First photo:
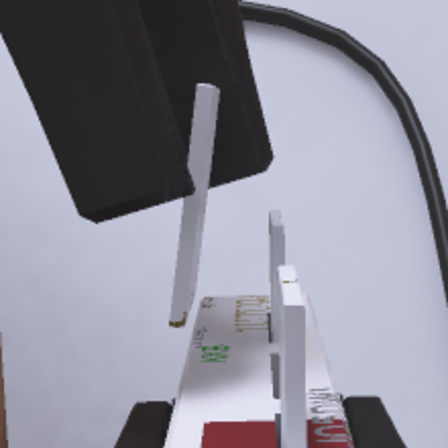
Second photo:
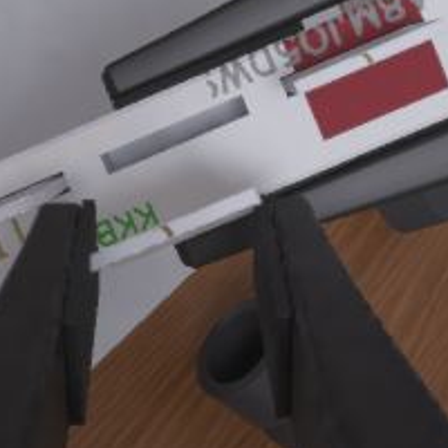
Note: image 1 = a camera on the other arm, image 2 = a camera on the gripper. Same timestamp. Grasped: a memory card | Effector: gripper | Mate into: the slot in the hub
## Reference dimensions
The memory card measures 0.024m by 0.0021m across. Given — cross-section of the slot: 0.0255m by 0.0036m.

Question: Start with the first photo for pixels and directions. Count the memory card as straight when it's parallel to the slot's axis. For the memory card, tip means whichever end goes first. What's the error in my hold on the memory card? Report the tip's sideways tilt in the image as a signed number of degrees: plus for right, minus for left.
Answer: -9°
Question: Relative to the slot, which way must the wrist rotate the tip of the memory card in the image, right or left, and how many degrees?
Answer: Right, 9 degrees
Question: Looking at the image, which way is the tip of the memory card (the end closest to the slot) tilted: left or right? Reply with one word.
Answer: left
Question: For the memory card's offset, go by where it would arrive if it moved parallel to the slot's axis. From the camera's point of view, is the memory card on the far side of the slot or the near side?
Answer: The far side
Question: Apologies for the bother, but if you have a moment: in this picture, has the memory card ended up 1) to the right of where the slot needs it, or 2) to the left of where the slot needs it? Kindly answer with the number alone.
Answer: 2
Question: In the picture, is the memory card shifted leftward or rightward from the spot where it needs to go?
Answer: It's shifted leftward.
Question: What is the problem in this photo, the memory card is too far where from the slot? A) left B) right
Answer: A
